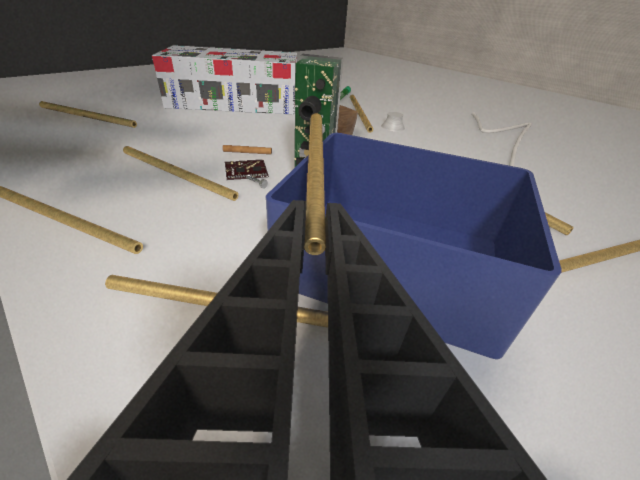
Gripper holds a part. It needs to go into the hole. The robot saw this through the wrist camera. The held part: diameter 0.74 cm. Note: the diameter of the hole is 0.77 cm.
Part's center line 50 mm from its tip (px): (315, 150)
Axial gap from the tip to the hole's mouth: 4.7 mm
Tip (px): (316, 119)

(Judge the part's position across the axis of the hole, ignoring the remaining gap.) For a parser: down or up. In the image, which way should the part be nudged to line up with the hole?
up

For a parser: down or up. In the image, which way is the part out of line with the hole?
down
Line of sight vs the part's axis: 18°
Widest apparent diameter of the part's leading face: 12 px
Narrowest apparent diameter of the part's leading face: 11 px
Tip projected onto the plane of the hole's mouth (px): (317, 117)
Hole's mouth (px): (307, 111)

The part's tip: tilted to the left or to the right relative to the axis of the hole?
Left

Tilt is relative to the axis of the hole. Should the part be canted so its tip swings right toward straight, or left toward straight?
Right
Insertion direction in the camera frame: [0.23, -0.59, 0.78]
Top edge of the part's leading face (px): (316, 113)
